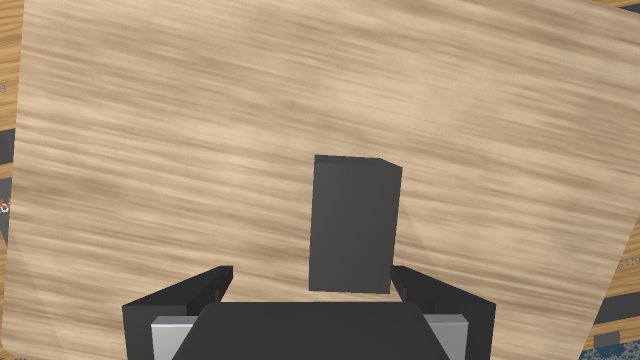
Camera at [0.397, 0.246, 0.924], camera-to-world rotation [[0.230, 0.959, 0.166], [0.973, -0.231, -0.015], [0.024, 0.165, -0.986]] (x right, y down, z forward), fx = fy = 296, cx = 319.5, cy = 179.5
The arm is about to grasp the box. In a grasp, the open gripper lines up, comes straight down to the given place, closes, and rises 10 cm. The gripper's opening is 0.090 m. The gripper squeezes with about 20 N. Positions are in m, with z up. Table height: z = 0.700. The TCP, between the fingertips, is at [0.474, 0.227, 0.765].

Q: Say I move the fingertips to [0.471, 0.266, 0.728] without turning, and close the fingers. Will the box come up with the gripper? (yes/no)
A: yes

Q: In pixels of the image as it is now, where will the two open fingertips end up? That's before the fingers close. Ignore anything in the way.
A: [301, 229] and [430, 229]

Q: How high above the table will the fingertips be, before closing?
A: 0.028 m

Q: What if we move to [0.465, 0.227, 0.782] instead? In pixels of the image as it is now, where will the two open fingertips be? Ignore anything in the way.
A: [219, 271] and [395, 271]

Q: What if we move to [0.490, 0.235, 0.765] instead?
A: [253, 293] and [407, 293]

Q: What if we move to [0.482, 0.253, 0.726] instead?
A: [287, 247] and [414, 247]

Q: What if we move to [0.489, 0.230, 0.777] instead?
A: [241, 305] and [406, 304]

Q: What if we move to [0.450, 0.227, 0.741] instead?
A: [232, 218] and [373, 219]

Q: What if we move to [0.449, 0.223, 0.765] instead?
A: [213, 232] and [374, 232]

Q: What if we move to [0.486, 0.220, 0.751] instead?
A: [233, 281] and [377, 280]

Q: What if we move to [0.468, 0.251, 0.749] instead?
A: [274, 241] and [418, 241]
